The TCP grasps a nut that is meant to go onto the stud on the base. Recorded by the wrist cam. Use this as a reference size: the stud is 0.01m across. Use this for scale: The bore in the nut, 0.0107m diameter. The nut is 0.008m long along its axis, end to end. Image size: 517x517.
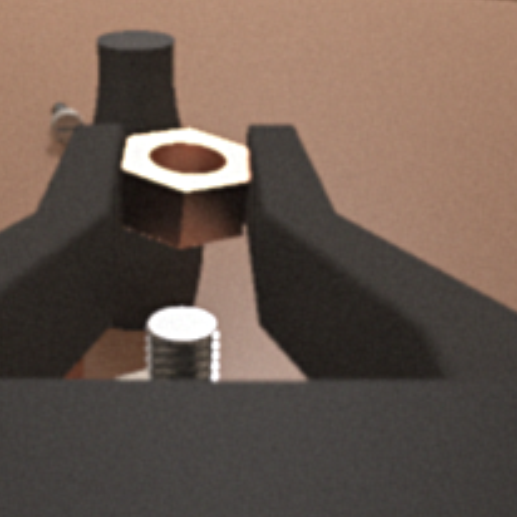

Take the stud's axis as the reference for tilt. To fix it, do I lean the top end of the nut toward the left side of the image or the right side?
Left side
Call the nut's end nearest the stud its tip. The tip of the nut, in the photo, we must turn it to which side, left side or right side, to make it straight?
right
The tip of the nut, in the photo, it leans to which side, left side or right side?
left
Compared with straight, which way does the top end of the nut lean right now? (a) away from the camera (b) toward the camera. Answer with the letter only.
b
